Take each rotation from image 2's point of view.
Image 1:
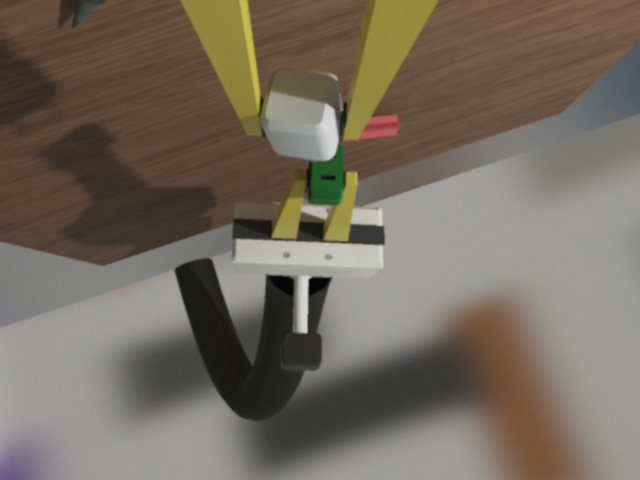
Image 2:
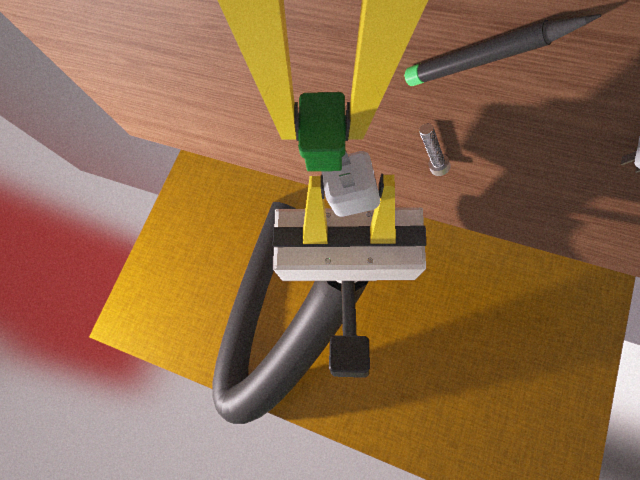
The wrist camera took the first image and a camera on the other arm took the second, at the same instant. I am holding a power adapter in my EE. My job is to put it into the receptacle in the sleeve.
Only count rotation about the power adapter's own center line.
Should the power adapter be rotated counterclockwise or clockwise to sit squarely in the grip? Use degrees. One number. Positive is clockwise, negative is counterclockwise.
10
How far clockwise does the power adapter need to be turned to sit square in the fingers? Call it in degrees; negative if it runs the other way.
10
